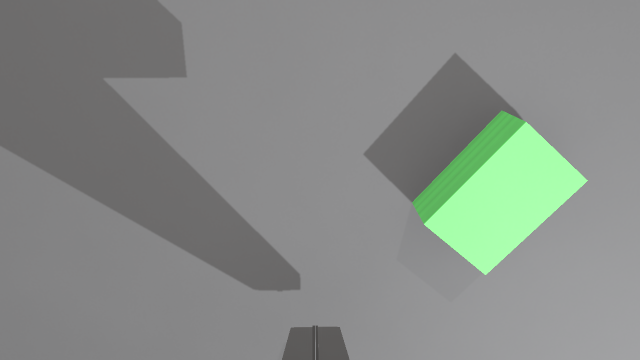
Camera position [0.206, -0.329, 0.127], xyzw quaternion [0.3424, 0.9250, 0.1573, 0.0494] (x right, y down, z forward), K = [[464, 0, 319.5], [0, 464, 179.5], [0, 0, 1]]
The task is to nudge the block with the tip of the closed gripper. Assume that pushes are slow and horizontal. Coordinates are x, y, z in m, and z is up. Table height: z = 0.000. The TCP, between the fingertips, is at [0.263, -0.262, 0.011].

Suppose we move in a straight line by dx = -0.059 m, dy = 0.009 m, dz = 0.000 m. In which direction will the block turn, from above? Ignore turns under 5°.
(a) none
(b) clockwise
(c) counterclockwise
c
